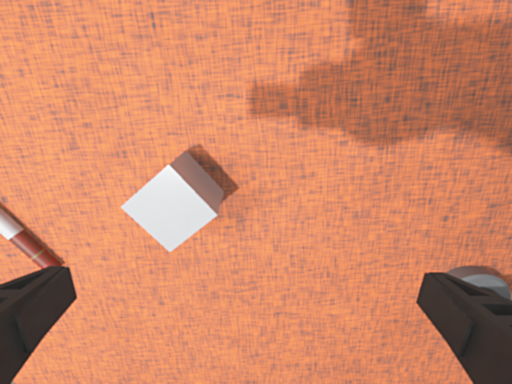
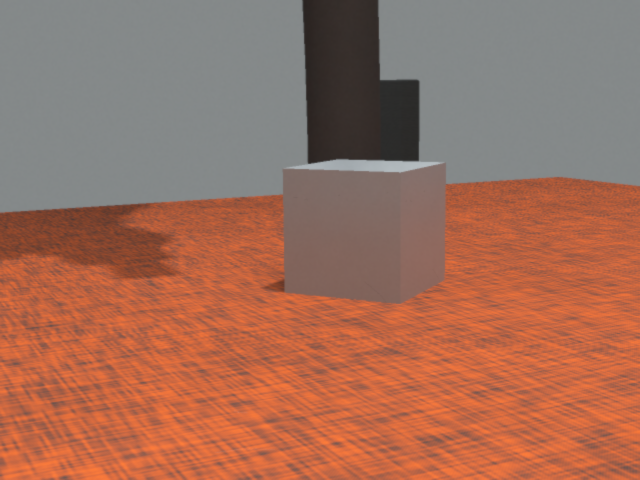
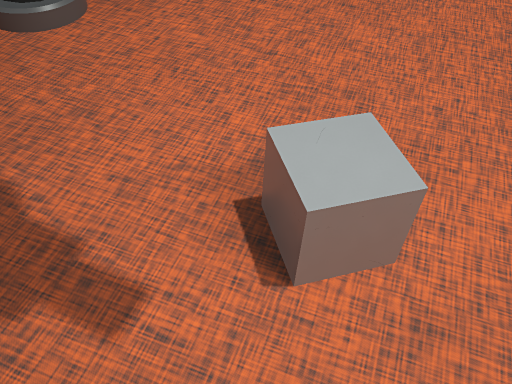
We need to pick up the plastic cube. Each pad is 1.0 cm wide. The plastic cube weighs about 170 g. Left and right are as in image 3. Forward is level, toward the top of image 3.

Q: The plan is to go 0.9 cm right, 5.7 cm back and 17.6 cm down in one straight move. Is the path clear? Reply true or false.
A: true
